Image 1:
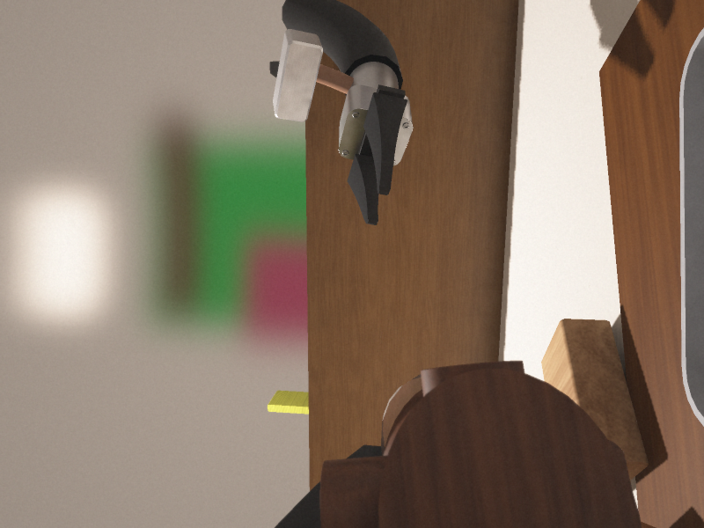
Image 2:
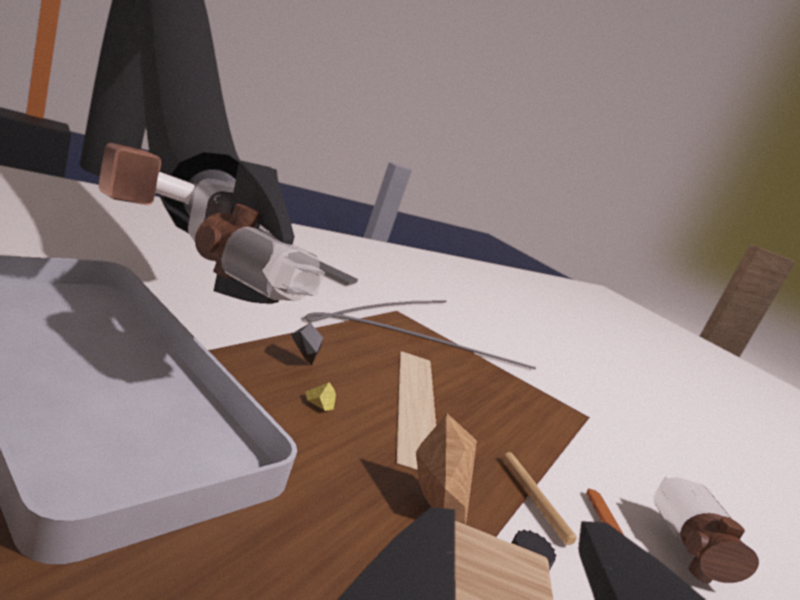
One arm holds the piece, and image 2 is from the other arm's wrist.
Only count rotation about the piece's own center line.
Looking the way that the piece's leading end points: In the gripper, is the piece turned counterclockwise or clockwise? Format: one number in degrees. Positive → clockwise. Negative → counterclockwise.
-9

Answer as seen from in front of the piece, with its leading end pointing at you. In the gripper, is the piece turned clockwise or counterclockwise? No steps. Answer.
Clockwise

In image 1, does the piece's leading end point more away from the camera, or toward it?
Away
